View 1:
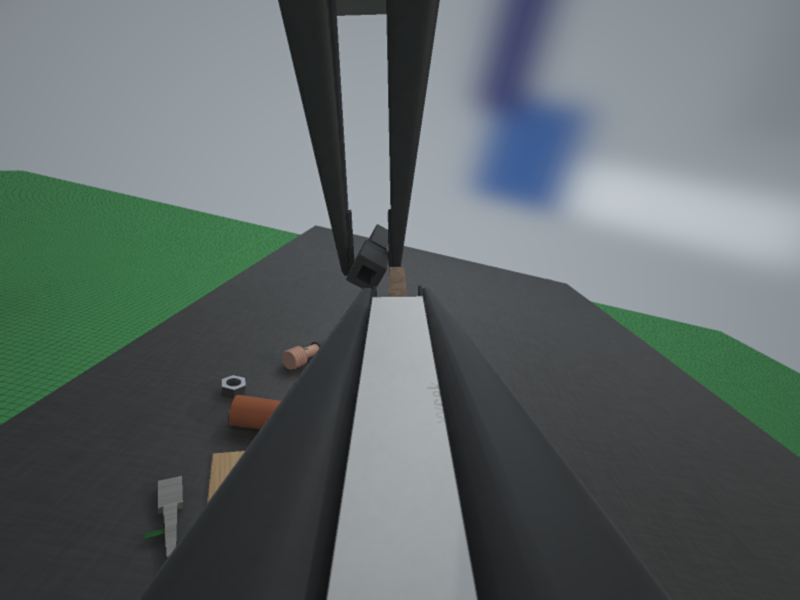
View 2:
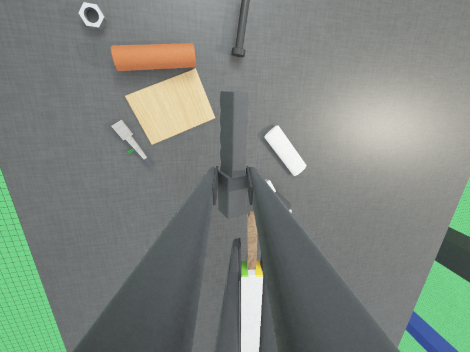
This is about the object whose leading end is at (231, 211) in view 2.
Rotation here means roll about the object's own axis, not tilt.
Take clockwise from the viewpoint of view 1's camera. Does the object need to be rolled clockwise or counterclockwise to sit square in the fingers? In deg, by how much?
Counterclockwise, 30°
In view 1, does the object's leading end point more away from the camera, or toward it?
Toward
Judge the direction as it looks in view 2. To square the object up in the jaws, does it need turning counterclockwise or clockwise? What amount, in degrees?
Clockwise, 30°
